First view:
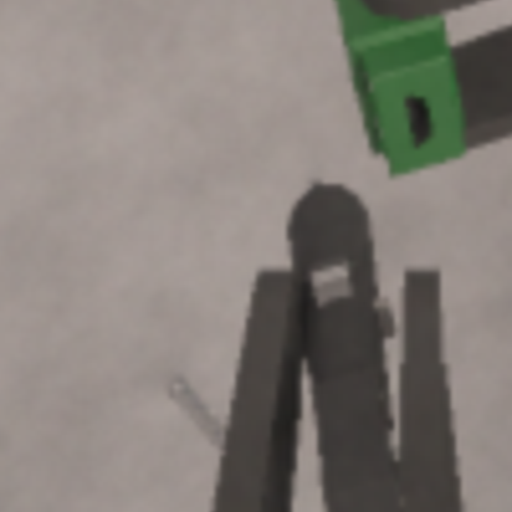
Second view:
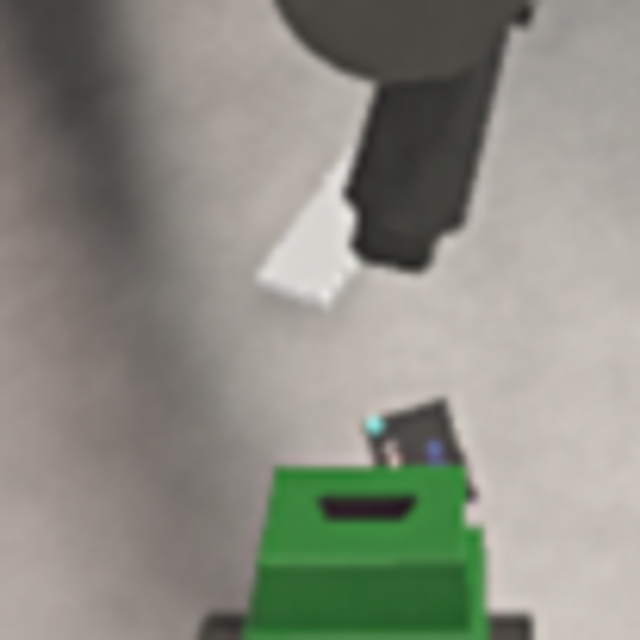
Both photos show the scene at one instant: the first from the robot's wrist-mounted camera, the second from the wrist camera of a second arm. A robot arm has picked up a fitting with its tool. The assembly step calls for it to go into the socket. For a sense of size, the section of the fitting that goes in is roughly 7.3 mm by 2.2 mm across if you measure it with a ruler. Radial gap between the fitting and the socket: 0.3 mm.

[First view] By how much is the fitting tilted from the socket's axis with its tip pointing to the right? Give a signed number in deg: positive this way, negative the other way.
1
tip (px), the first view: (326, 208)
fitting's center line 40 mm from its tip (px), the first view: (354, 422)
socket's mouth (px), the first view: (419, 119)
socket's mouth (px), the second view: (366, 508)
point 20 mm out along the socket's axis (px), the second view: (358, 282)
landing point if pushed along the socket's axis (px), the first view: (312, 142)

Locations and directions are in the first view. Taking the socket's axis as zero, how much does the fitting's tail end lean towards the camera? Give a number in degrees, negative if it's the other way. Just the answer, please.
15

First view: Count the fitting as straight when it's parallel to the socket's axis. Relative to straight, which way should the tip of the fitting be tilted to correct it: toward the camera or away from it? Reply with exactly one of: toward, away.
toward
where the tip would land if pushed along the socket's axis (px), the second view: (392, 391)
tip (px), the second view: (389, 262)

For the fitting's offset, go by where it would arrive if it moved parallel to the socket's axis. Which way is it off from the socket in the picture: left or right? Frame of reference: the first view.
Left
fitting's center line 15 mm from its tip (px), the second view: (432, 101)
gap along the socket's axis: 12.7 mm

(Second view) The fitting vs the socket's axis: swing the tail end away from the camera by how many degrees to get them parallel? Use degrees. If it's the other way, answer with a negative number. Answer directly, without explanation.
0
